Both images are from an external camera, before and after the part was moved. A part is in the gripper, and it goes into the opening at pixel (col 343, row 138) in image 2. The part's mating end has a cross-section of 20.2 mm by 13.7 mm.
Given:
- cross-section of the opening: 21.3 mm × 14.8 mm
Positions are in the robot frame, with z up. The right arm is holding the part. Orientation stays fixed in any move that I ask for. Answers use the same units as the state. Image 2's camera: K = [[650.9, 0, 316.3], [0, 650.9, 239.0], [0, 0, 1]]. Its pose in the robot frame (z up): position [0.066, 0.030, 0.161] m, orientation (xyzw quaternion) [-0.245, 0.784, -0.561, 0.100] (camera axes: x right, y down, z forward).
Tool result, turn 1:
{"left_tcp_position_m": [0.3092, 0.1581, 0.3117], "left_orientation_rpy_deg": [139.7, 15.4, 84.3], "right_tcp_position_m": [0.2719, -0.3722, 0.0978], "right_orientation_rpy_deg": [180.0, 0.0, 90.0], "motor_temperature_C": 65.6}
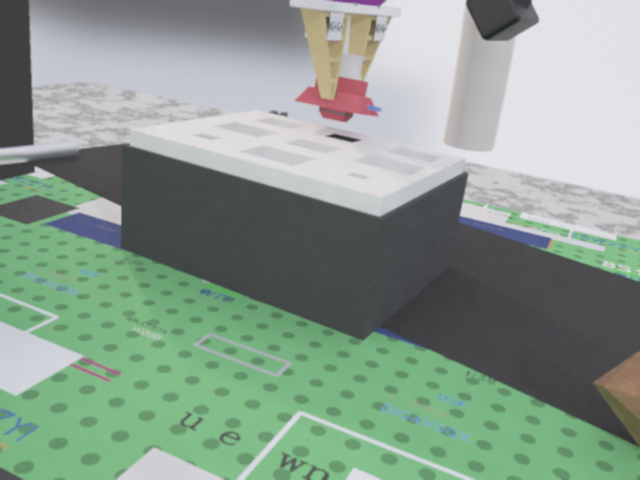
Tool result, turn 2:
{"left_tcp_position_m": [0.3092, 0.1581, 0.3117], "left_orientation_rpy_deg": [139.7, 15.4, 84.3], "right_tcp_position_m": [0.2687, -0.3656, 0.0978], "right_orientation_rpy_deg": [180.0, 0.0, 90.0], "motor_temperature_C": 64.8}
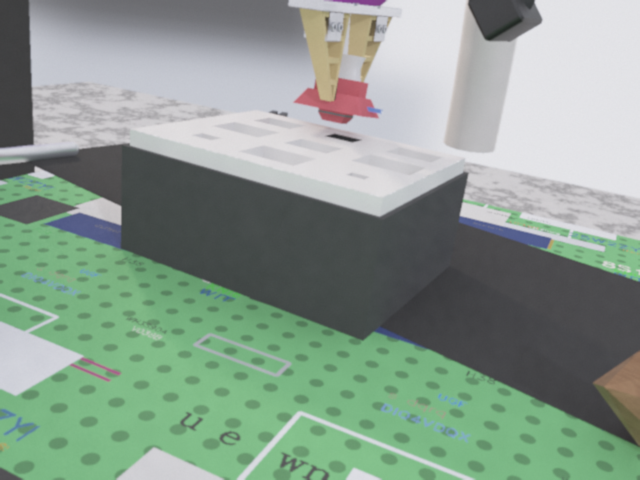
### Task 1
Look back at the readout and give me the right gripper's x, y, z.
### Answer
[0.2687, -0.3656, 0.0978]
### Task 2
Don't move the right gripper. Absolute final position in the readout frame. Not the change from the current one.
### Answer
[0.2687, -0.3656, 0.0978]
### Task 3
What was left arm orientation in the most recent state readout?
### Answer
[139.7, 15.4, 84.3]
